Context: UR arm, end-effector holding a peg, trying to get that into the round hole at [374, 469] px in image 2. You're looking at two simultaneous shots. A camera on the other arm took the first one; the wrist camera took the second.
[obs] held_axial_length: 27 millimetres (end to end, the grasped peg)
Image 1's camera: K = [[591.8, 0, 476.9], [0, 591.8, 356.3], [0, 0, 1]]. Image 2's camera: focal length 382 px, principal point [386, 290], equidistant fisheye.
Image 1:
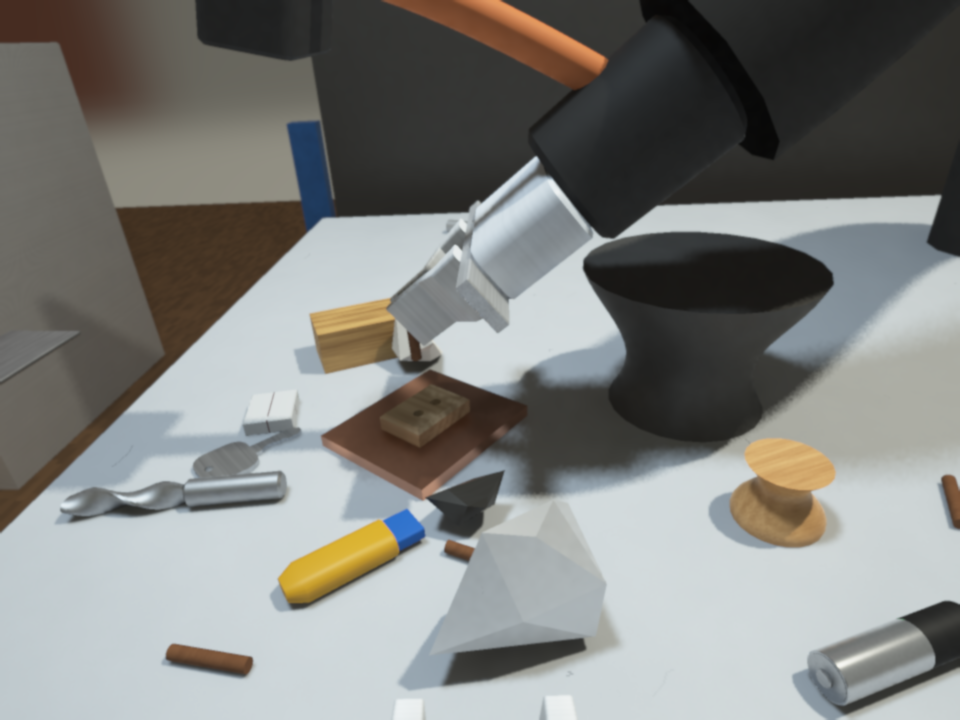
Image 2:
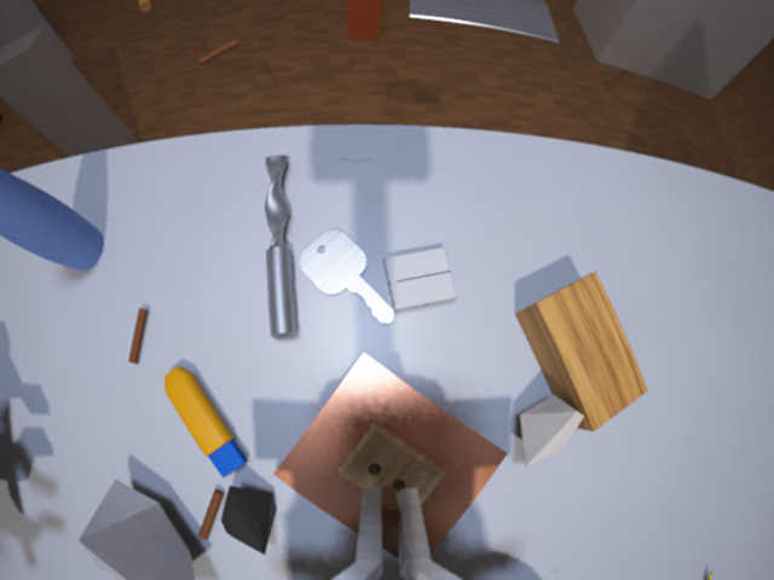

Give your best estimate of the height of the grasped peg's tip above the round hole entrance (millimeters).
27

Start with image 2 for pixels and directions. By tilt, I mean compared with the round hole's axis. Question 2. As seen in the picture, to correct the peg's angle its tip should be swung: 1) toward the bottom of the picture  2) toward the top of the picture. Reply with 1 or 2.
2

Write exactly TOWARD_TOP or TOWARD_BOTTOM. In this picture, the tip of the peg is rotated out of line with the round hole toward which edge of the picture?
TOWARD_BOTTOM

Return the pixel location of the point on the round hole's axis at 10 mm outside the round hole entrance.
[374, 475]

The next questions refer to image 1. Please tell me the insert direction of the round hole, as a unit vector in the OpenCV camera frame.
[0.05, 0.88, 0.47]

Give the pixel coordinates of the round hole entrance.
[418, 413]

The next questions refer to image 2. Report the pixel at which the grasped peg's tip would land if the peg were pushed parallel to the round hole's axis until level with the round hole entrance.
[385, 472]

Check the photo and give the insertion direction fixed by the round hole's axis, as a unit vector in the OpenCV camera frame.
[-0.03, 0.22, 0.97]

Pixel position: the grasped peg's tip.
[387, 492]

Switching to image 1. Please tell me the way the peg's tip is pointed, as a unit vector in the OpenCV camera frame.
[0.09, 0.88, 0.47]

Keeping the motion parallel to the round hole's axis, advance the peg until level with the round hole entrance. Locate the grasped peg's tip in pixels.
[422, 408]

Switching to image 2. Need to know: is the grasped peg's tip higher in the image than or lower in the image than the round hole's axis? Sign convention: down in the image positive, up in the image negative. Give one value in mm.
+1

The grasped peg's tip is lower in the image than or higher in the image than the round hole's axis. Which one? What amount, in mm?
1 mm lower

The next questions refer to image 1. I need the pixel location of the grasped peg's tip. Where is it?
[416, 358]

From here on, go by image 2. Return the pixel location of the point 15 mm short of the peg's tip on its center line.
[389, 505]

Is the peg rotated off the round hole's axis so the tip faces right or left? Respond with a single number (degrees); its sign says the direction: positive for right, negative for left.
0

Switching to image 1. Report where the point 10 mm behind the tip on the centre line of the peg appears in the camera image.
[413, 338]

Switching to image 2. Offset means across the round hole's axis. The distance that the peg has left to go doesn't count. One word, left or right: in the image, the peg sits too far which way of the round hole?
right

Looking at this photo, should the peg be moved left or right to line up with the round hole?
It should be moved left.

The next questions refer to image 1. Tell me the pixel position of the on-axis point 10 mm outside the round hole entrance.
[416, 395]
